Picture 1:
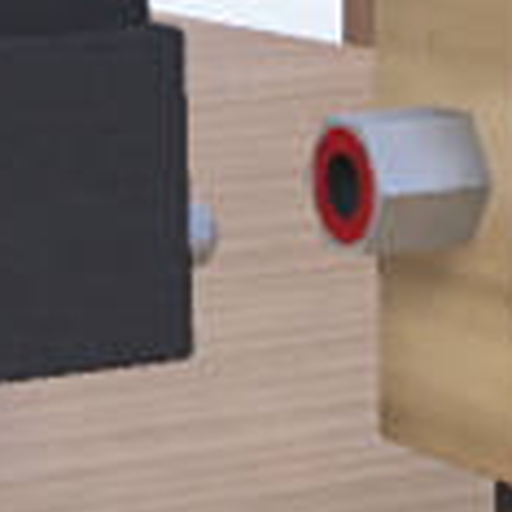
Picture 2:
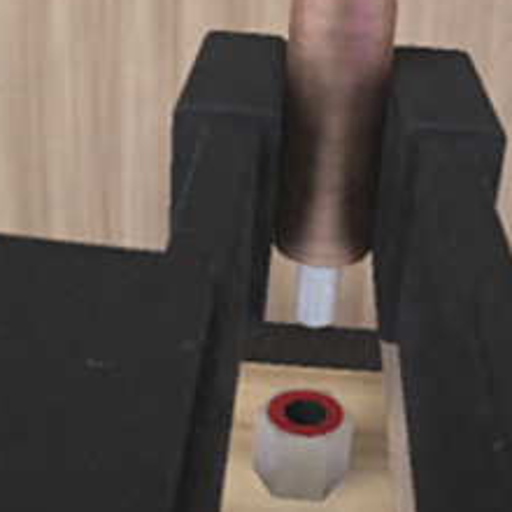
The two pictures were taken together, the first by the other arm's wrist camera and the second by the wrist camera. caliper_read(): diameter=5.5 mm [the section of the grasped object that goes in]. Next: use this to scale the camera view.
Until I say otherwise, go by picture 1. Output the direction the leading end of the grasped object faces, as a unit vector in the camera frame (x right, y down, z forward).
[0.84, -0.16, 0.53]
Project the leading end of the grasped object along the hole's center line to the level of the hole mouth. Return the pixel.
[343, 218]
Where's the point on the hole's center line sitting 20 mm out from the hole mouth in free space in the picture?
[131, 207]
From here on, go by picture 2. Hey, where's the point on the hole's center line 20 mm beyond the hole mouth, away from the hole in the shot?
[318, 284]
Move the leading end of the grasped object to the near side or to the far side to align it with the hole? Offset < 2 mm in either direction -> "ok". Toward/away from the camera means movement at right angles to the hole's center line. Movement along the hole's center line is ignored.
near side
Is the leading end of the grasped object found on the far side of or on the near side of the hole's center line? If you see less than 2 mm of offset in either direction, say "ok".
far side
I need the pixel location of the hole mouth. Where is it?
[305, 412]
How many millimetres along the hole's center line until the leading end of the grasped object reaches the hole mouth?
13.2 mm
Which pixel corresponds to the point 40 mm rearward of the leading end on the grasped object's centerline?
[343, 13]
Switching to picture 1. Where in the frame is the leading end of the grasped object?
[205, 233]
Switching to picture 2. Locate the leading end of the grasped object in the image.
[314, 318]
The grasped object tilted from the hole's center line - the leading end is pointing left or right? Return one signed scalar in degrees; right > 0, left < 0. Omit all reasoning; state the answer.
0
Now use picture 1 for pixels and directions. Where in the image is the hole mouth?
[343, 185]
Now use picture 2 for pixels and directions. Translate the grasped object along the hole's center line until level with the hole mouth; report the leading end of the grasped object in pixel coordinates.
[306, 399]
